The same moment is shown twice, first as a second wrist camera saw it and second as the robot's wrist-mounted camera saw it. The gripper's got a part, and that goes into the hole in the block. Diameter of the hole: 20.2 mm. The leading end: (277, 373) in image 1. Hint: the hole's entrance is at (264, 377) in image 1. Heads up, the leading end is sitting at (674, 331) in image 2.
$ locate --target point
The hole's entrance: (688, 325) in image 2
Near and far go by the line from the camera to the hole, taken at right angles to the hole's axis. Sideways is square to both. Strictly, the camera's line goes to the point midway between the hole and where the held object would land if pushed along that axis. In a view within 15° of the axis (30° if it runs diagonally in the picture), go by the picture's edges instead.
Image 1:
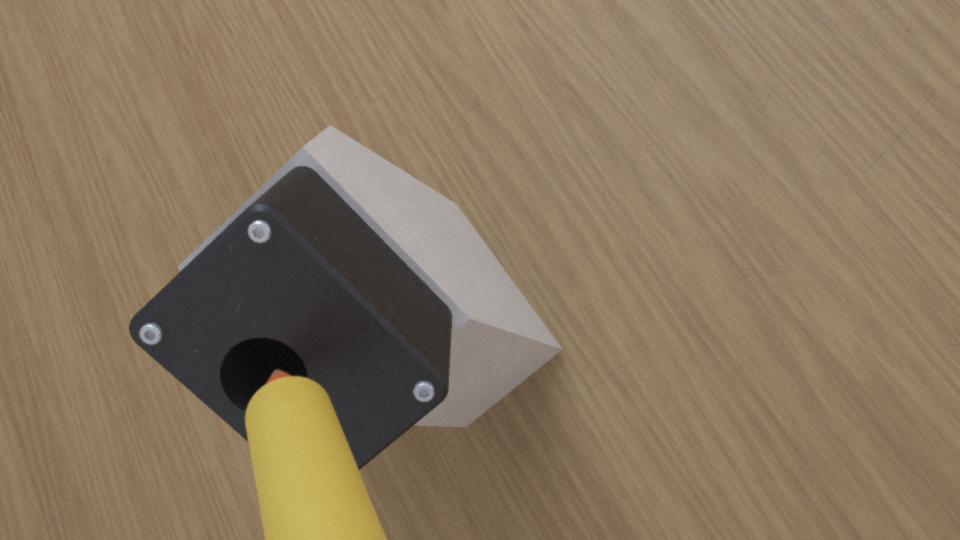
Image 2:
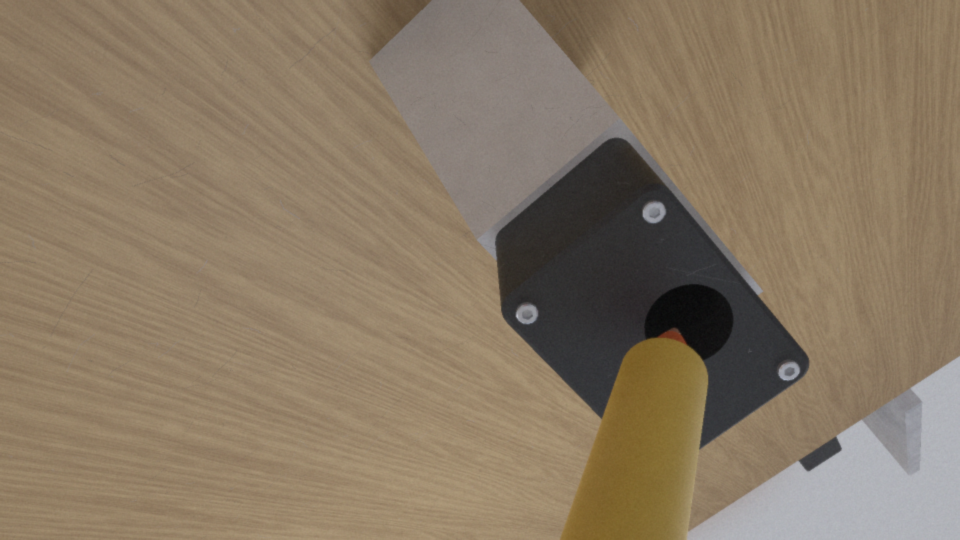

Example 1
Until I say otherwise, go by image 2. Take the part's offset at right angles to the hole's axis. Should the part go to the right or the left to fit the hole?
It should go to the right.
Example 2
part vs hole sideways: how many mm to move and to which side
3 mm, right
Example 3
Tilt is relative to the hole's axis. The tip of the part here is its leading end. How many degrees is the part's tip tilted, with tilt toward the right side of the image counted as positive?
17°
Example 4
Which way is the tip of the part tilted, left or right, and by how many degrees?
Right, 17 degrees
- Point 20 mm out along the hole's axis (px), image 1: (239, 420)
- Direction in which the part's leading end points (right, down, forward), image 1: [-0.35, -0.29, 0.89]
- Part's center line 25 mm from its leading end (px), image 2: (661, 385)
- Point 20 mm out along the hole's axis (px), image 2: (714, 368)
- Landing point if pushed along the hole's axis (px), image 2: (673, 330)
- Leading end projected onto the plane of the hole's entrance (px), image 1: (277, 372)
